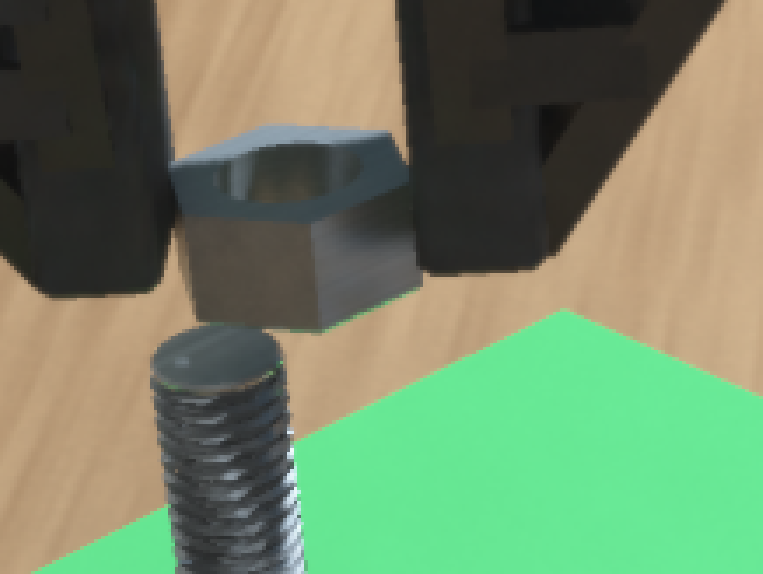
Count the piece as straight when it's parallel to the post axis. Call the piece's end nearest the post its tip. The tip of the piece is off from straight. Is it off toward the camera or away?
toward

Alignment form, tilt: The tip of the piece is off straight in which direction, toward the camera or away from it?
The tip is off straight by 2° toward the camera.

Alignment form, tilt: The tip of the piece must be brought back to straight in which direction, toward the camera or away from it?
The tip must be brought back 2° away from the camera.

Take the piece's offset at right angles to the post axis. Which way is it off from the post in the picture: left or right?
Right
